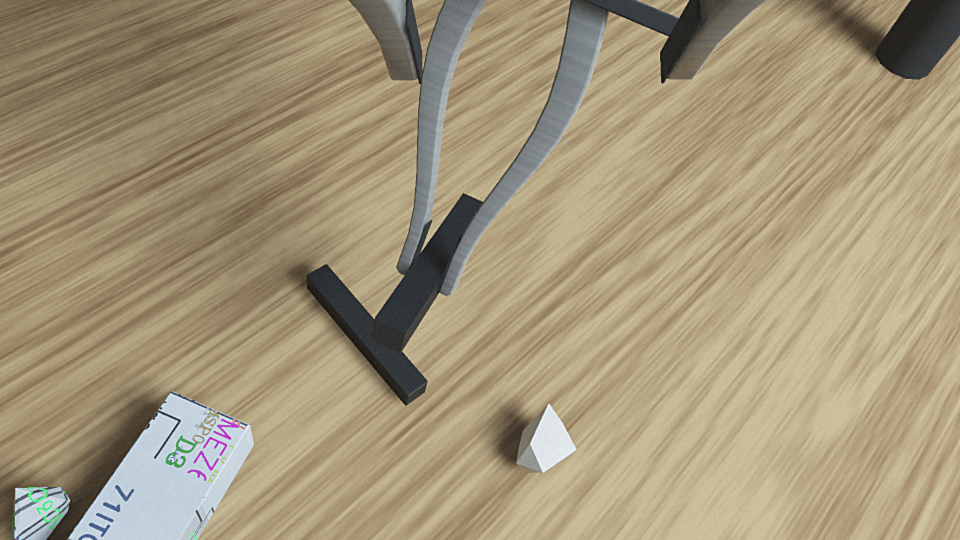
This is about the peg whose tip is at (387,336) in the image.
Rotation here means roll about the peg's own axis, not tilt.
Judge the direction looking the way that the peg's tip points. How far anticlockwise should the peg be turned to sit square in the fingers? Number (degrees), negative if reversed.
0.0
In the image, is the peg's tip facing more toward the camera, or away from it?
toward
